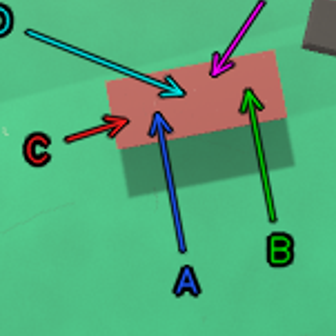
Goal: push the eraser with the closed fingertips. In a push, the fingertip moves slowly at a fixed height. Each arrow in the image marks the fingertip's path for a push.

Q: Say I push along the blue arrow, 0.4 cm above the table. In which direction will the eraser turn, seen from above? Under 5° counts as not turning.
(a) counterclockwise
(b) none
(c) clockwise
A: c
